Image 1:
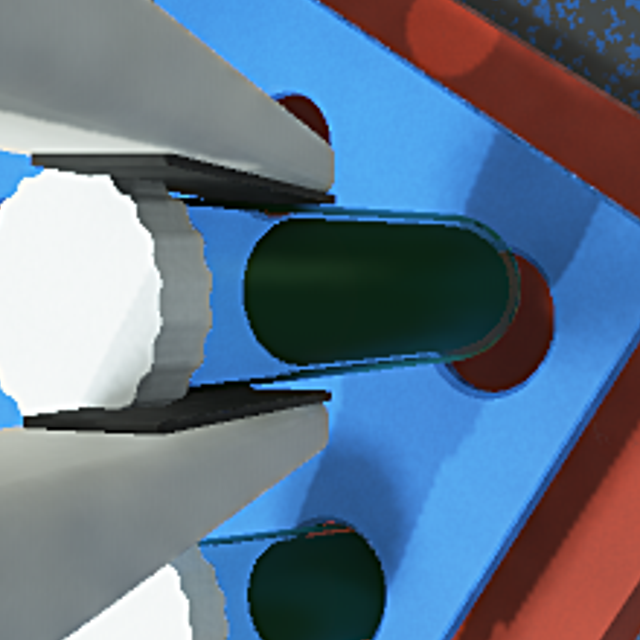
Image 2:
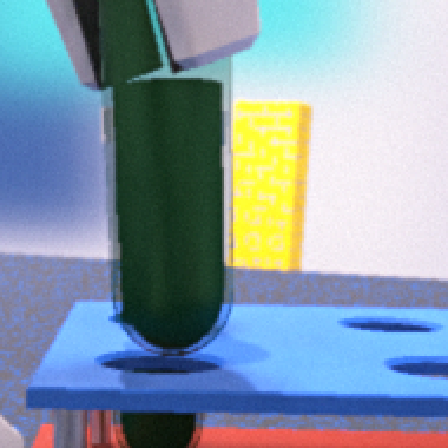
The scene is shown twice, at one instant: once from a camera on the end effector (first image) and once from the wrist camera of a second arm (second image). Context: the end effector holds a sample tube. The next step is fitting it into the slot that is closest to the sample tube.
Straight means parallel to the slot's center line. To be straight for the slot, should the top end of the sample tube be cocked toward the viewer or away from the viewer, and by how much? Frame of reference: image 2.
Toward the viewer, 5°
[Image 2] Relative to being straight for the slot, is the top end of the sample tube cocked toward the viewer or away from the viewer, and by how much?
Away from the viewer, 5°
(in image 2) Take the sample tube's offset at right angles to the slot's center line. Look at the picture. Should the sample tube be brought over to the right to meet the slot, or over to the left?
left
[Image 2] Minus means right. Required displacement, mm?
2.1 mm
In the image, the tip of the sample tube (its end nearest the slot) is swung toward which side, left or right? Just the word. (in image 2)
right
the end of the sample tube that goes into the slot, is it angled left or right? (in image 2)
right
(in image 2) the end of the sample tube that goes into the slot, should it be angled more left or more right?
left
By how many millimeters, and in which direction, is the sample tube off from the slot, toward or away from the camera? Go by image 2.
3.8 mm toward the camera
